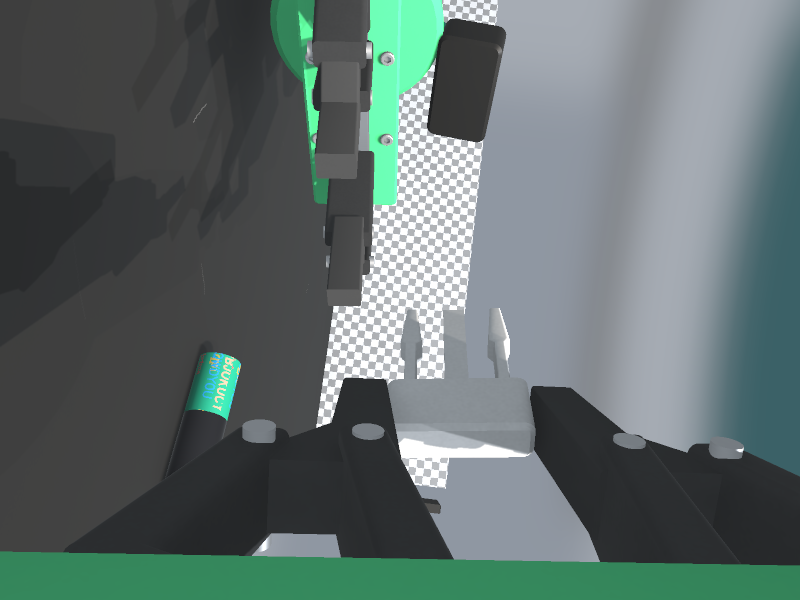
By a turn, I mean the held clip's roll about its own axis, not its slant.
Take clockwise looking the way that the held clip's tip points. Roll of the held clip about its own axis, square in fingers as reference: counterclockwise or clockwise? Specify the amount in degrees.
Counterclockwise, 9°
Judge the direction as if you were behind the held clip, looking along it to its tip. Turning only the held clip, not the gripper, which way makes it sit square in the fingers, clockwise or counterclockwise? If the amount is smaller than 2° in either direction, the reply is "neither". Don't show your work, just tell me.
Clockwise
